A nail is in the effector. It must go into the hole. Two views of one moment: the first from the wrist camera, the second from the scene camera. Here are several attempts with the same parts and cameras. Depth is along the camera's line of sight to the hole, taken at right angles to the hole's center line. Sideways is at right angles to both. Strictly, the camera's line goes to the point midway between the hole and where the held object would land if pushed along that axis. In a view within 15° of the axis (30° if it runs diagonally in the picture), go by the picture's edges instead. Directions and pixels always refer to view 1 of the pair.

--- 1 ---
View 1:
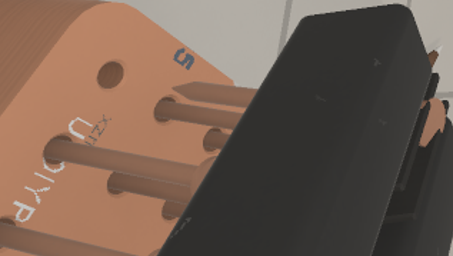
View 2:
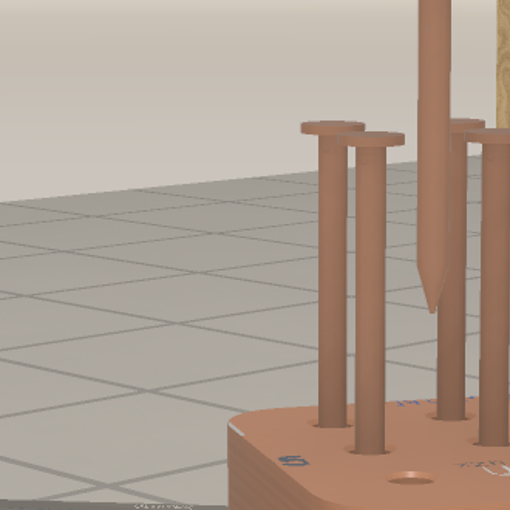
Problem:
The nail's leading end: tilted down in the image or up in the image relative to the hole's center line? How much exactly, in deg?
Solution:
1° down
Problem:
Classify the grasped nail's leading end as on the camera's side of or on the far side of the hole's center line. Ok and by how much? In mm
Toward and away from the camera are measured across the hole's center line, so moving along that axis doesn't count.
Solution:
2.4 mm to the camera's side
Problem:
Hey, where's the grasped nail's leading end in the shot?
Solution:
(173, 88)
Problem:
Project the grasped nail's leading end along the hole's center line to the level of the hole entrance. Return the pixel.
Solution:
(99, 76)
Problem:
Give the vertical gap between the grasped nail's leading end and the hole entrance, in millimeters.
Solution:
16.7

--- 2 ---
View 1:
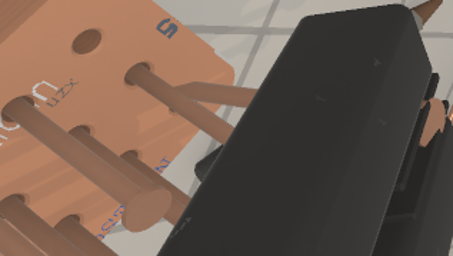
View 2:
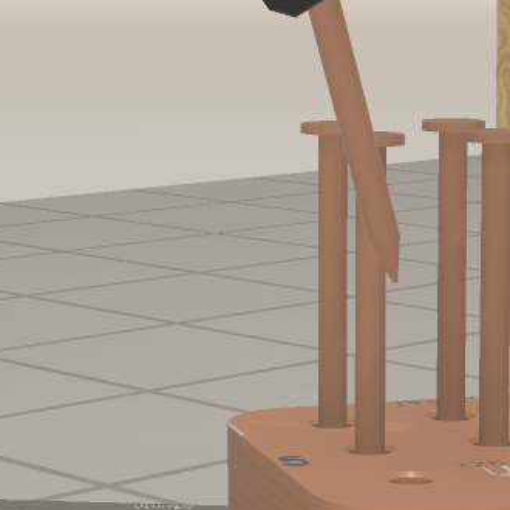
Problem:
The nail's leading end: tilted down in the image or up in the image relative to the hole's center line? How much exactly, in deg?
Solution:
17° down
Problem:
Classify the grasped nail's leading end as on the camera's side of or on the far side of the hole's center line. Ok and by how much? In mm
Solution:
0.7 mm to the far side
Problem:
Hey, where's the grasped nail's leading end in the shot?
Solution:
(173, 88)
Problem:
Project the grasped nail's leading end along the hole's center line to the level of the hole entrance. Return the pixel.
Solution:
(99, 37)
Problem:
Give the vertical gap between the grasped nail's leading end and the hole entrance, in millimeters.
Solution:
19.5

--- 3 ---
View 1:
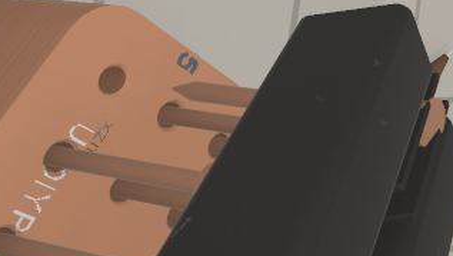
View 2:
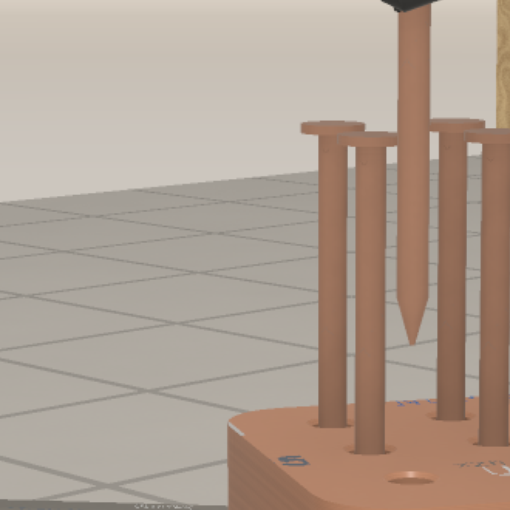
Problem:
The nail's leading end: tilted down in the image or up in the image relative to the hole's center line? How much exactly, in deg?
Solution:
0°
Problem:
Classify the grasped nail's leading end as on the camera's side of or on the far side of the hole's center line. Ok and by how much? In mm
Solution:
0.0 mm
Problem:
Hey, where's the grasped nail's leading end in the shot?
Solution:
(173, 88)
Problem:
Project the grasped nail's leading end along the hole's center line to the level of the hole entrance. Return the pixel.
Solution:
(114, 80)
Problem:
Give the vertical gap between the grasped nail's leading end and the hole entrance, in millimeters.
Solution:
13.3

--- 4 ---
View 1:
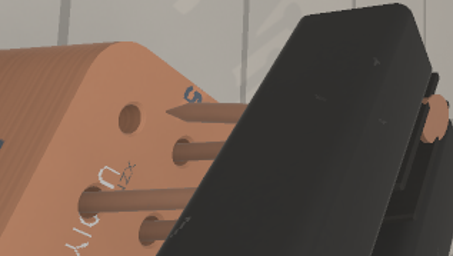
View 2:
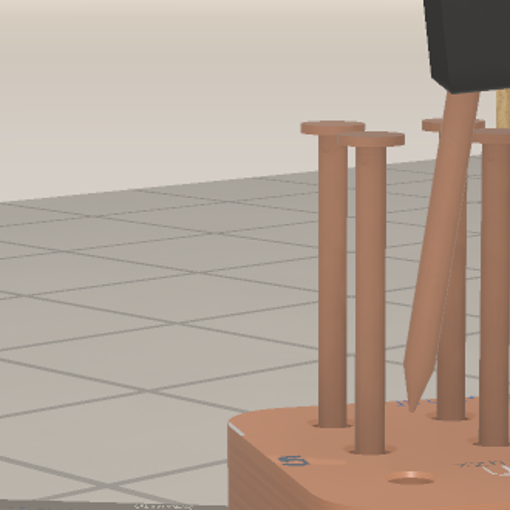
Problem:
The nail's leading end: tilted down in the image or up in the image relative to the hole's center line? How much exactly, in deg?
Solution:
4° up
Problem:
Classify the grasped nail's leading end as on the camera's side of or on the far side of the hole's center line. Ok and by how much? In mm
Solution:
0.8 mm to the camera's side
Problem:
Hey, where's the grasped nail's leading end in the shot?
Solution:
(167, 111)
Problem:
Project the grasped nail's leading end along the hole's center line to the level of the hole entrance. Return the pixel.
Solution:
(128, 113)
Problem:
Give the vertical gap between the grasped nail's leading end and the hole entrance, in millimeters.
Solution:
6.9
